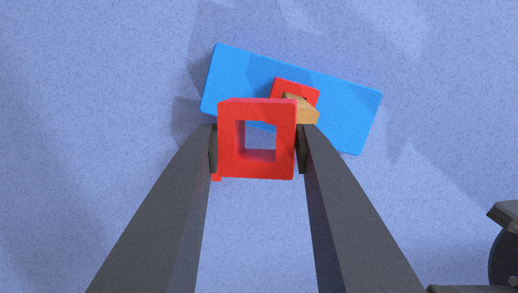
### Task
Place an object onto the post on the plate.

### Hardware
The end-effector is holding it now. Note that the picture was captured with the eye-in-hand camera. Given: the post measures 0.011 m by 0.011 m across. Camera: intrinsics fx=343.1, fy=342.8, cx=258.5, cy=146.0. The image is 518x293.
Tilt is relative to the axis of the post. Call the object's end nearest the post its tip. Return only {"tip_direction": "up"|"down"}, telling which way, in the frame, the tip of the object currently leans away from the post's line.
{"tip_direction": "down"}
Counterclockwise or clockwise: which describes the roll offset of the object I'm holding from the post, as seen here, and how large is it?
Counterclockwise, 16°.
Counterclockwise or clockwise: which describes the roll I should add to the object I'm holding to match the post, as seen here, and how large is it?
Clockwise, 16°.
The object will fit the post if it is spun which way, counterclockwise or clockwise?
clockwise
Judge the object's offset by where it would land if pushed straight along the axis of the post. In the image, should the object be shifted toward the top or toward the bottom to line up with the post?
Toward the top
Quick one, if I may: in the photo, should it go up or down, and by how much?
Up, 1.0 mm
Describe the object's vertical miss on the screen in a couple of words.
Too far down
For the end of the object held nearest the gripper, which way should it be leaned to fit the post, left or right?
right
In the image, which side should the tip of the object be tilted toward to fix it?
Left
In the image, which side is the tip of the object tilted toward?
Right
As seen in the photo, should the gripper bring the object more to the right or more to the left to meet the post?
It should bring it more to the right.
